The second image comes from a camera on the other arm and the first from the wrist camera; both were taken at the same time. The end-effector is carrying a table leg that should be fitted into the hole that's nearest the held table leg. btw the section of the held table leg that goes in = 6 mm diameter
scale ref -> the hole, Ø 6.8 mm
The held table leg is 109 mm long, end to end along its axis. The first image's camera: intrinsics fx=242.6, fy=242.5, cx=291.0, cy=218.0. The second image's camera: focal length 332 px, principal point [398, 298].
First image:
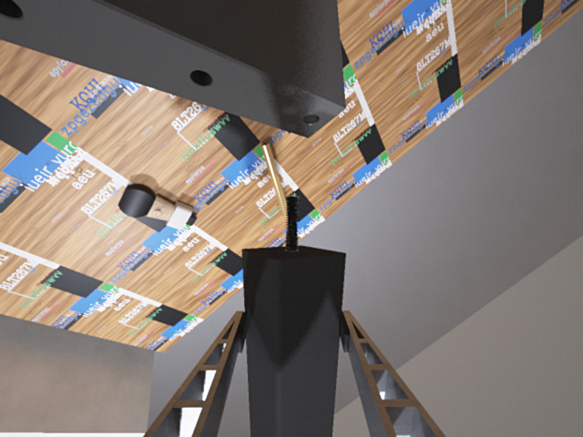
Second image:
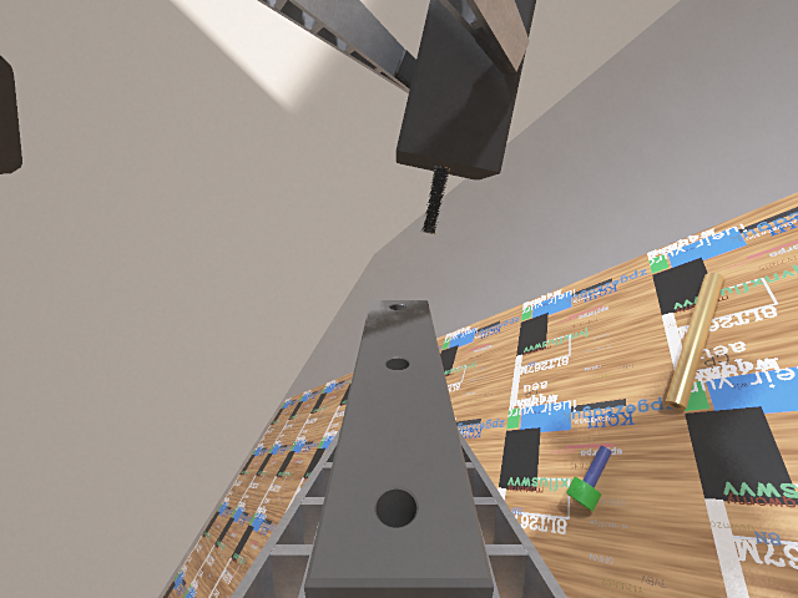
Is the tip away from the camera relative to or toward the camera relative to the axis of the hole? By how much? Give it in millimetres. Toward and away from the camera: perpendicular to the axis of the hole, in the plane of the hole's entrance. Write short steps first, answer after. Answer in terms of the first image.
The first image: tip at [292, 196], hole at [311, 119]
The second image: tip at [428, 232], hole at [397, 306]
Let g be the gap along the axis, d the offset away from the first image's camera, and s the offset to the right in the first image
s ≈ -9.3 mm
In the first image it looks 29.6 mm out along the axis: 0.83 g + 0.55 d + 0.03 s = 29.6
In the second image it looks 11.3 mm across the axis (right is positive): 0.82 d - 0.58 s = 11.3
Solving: g = 31.2 mm, d = 7.2 mm
Answer: away, 7.2 mm
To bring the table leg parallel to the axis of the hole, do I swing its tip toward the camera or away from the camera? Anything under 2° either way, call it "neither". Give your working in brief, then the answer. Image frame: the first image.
If it were straight, the table leg would be seen about 73° from end-on
It's seen about 85° from end-on
Its back end leans 85 - 73 = 12° away from the camera, so its tip points toward the camera
Answer: away
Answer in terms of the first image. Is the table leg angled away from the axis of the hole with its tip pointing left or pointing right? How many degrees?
right, 3°
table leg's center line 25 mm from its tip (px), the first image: [291, 254]
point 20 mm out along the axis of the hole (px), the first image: [313, 164]
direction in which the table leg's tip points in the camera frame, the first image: [0.01, -1.00, 0.00]
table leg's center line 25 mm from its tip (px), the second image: [443, 162]
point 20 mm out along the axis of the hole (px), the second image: [397, 259]
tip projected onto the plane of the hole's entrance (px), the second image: [425, 309]
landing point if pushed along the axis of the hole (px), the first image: [290, 130]
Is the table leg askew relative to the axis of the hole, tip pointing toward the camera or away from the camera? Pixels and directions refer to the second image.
toward
